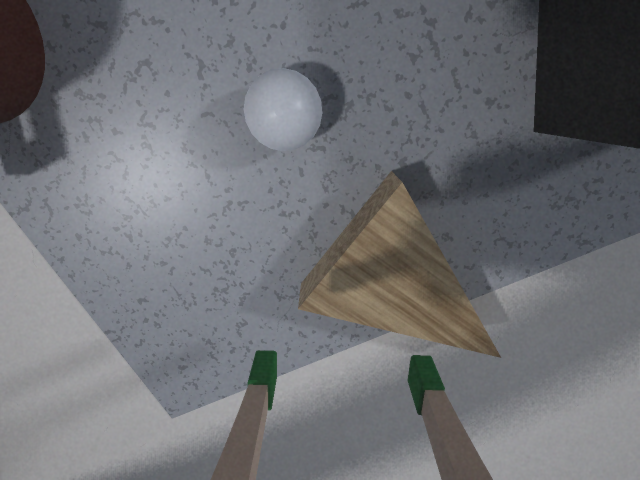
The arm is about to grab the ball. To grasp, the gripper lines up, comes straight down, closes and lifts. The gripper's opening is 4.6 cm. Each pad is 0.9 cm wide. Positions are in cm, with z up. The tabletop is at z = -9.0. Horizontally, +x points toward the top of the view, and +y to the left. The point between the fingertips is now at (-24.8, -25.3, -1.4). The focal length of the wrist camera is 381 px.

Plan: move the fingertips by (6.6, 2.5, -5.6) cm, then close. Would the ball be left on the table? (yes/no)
yes
